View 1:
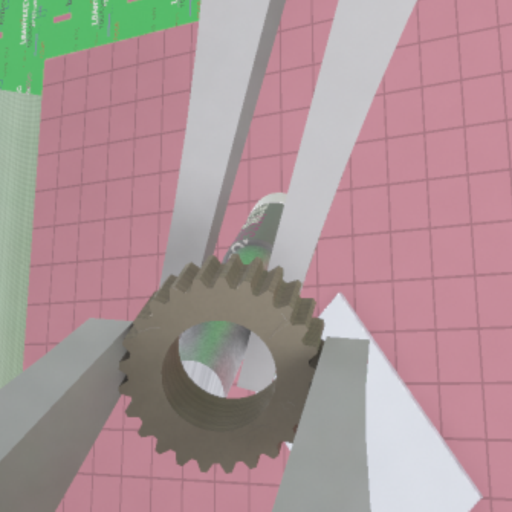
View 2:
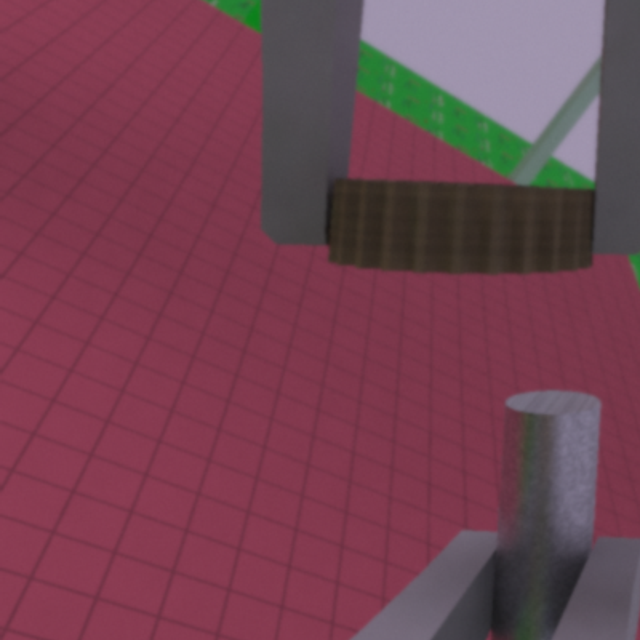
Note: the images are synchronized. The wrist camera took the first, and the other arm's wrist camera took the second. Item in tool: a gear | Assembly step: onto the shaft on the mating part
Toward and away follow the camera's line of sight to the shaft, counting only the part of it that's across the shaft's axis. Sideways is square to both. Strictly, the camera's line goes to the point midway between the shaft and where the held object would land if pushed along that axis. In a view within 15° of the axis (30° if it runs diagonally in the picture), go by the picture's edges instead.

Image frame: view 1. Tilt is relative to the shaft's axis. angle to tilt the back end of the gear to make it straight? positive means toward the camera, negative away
+2°
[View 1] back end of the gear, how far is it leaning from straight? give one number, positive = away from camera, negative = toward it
+2°
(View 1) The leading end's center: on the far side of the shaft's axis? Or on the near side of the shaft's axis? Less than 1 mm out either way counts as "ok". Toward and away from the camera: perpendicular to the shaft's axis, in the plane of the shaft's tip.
Near side
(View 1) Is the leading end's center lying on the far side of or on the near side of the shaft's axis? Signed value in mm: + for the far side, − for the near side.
-23.1
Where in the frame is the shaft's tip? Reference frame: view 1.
(187, 395)
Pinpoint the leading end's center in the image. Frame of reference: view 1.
(232, 346)
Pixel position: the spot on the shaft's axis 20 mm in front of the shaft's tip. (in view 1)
(155, 456)
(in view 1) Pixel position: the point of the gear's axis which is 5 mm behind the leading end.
(225, 361)
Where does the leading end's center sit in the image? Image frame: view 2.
(464, 262)
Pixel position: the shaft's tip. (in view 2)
(553, 401)
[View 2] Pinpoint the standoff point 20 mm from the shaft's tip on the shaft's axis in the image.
(561, 261)
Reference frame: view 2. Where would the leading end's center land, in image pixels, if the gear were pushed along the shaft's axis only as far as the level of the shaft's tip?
(453, 443)
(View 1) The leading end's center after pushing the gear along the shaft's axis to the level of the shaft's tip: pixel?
(258, 293)
